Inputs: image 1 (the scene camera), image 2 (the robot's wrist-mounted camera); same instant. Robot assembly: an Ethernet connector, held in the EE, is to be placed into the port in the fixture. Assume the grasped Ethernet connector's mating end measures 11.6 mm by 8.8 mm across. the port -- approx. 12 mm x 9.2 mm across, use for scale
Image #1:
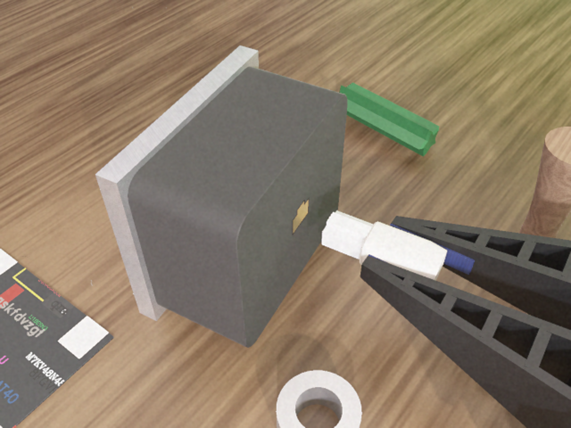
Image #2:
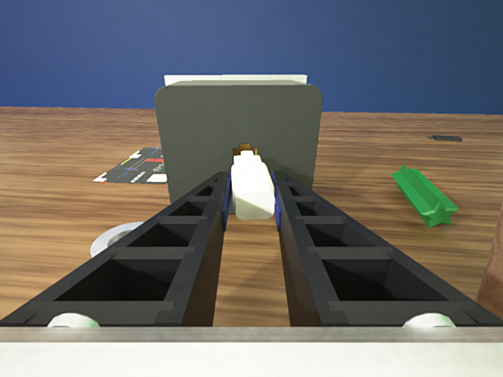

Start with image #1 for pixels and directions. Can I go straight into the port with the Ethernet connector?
Yes. It's lined up and straight, so push it straight in.
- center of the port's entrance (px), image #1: (300, 216)
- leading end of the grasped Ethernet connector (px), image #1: (328, 227)
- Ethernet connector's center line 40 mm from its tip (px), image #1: (437, 269)
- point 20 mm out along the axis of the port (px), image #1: (351, 235)
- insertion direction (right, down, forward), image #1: [-0.88, -0.34, 0.33]
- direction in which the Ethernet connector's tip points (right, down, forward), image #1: [-0.88, -0.34, 0.32]
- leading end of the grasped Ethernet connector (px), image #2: (246, 162)
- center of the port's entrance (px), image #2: (245, 154)
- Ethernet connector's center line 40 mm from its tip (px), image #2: (254, 205)
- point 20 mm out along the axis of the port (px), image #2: (248, 169)
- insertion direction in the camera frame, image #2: [-0.08, -0.44, 0.89]
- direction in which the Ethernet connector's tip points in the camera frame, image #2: [-0.08, -0.45, 0.89]
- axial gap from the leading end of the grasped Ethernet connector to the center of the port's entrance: 11.3 mm
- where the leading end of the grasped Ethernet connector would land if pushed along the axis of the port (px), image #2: (245, 154)
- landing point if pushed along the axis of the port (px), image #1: (300, 216)
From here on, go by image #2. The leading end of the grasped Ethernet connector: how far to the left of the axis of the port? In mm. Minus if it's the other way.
0.0
